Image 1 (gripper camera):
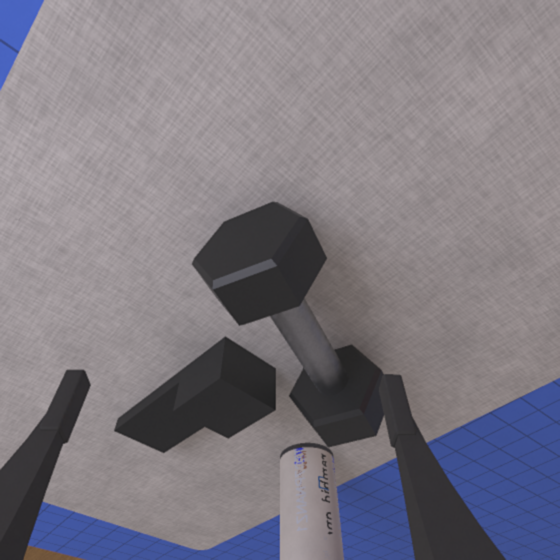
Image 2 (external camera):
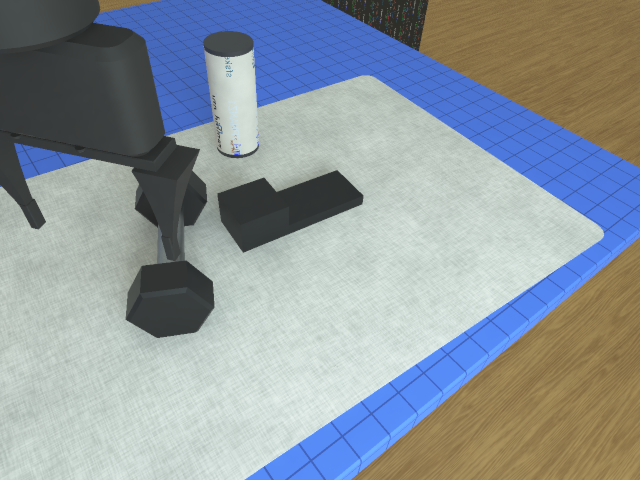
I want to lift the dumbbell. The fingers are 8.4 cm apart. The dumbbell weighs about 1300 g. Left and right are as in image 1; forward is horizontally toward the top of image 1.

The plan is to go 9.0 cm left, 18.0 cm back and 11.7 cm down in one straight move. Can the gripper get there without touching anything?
No.
